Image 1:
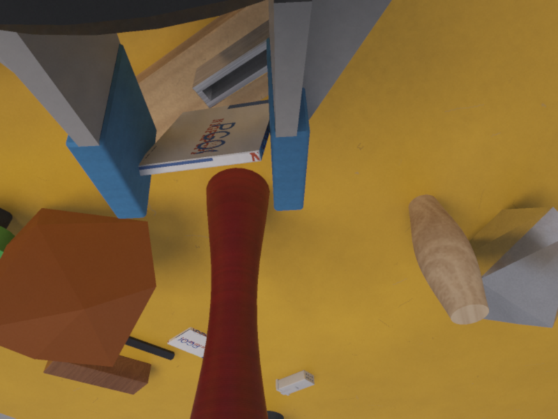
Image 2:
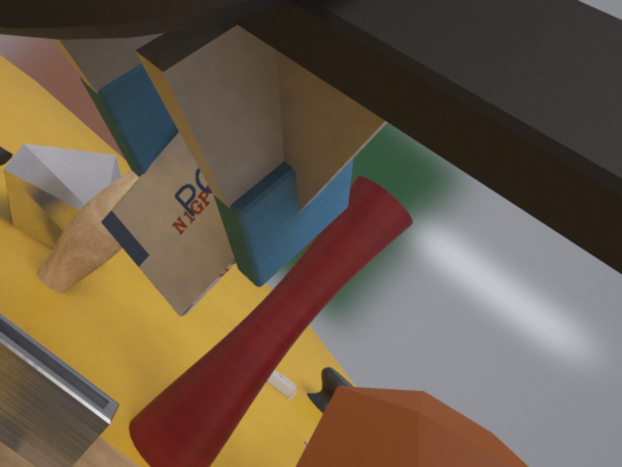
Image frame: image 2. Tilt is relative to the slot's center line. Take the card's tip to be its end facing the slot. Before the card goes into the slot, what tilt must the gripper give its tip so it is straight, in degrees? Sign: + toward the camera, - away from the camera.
+15°
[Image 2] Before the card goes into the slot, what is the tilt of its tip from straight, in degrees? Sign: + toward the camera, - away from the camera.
-15°
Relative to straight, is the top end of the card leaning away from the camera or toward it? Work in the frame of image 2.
It leans 15 degrees toward the camera.
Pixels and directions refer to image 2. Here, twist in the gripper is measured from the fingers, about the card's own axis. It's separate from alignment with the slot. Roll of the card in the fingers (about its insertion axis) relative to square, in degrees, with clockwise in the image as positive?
-8°
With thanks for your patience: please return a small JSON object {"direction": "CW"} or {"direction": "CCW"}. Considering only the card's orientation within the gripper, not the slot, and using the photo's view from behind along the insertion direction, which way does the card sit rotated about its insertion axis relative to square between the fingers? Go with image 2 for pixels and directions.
{"direction": "CCW"}
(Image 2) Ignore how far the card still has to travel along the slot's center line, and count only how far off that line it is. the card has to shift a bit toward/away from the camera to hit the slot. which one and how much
away, 3.3 mm
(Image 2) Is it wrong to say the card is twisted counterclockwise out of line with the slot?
Yes
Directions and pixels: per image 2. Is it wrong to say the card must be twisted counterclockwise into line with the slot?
No
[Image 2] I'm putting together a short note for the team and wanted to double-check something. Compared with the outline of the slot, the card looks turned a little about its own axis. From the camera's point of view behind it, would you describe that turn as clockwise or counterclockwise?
Clockwise
